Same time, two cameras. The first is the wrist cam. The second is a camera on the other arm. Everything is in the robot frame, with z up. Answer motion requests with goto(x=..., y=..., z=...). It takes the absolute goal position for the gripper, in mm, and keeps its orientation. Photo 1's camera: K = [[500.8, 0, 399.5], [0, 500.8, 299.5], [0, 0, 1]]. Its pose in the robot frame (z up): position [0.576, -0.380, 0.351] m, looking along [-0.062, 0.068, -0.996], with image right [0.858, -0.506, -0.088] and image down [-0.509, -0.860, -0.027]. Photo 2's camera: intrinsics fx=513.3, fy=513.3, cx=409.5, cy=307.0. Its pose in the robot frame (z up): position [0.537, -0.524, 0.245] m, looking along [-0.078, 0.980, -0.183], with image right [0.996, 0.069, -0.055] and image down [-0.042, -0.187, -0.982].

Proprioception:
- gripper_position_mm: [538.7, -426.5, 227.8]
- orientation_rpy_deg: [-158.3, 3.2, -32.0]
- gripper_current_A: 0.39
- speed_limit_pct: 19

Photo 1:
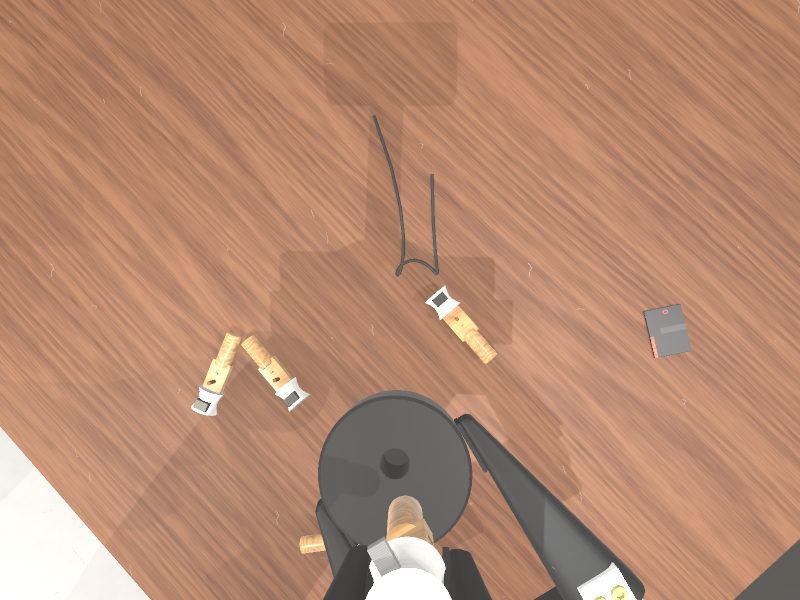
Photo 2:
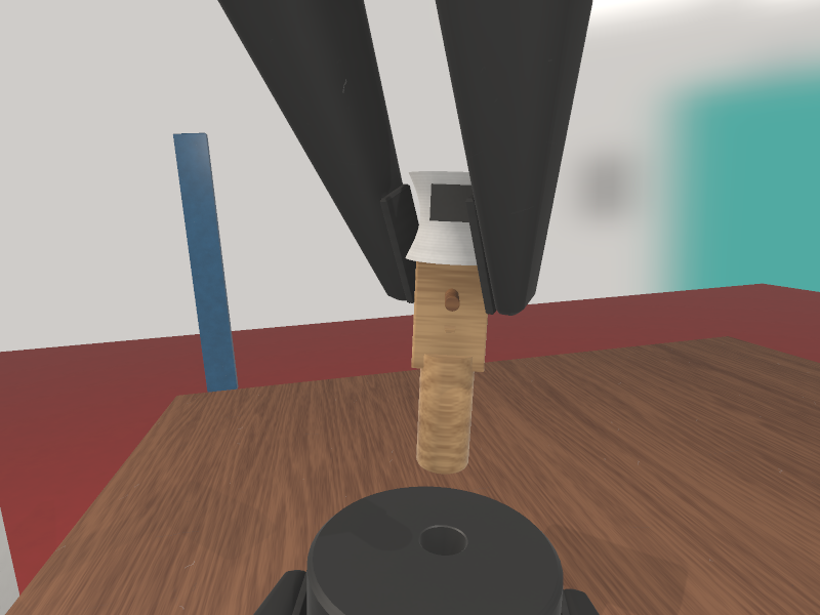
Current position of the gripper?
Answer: [538.7, -426.5, 227.8]
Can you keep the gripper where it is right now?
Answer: goto(x=538.7, y=-426.5, z=227.8)
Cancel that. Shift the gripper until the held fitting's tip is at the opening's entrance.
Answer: goto(x=537.8, y=-417.1, z=203.5)
